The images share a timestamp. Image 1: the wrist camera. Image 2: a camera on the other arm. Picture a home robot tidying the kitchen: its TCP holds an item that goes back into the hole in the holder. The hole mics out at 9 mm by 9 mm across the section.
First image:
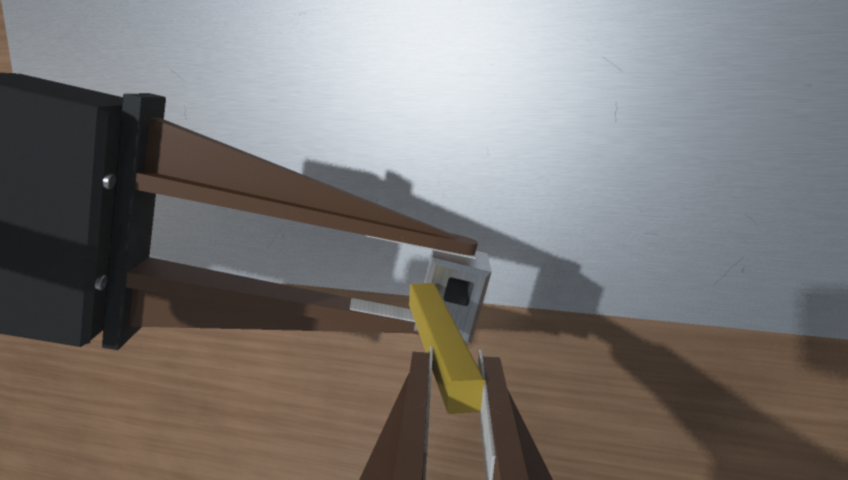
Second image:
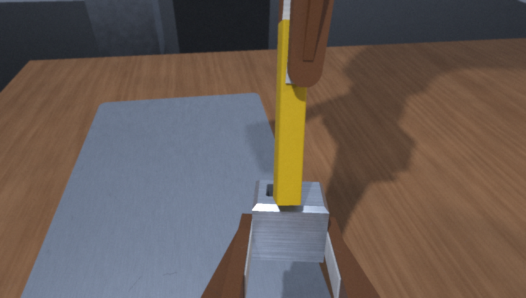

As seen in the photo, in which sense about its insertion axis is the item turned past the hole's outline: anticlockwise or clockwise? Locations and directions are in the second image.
anticlockwise
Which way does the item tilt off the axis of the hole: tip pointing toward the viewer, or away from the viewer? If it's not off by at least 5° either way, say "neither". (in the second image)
toward
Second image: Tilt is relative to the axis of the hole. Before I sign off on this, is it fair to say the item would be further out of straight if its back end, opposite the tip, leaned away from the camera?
Yes
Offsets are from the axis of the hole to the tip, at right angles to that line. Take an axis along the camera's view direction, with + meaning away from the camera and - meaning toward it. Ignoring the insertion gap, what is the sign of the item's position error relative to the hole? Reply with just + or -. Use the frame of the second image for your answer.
-
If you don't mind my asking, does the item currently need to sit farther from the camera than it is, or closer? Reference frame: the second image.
farther
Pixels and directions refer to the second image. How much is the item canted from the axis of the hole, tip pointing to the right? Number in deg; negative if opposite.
1
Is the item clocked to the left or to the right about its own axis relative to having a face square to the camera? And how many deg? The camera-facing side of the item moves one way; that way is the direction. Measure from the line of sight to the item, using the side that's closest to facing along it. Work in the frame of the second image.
13° right
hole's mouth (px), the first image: [458, 291]
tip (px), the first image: [422, 295]
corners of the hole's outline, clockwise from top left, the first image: [448, 276], [474, 282], [468, 306], [442, 300]
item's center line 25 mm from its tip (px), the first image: [436, 329]
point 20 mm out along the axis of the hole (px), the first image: [459, 314]
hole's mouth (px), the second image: [277, 190]
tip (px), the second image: [286, 200]
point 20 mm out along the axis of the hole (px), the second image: [279, 143]
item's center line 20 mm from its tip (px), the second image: [288, 144]
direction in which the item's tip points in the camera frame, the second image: [-0.02, 0.98, 0.20]
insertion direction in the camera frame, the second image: [-0.02, 0.91, 0.42]
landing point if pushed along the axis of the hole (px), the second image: [286, 208]
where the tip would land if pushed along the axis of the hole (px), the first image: [422, 291]
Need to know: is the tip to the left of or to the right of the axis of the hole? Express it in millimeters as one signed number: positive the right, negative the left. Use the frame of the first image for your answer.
-12.1
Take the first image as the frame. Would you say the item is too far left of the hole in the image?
Yes
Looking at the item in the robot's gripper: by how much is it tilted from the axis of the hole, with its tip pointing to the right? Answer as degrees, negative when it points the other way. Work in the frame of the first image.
-13
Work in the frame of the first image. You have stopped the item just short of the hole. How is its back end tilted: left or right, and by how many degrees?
Right, 13°
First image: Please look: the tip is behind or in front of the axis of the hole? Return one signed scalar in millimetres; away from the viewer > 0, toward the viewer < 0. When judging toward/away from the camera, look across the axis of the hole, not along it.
0.8
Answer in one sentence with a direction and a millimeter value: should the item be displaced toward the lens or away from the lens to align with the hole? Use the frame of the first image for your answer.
It should be displaced 0.8 mm toward the lens.
